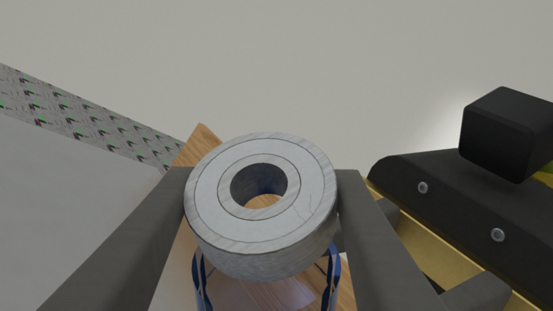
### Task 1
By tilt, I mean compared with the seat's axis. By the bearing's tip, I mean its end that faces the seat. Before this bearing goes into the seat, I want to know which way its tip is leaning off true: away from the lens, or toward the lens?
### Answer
Away from the lens
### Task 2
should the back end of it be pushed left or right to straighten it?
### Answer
right
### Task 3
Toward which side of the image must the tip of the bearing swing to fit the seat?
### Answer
Left
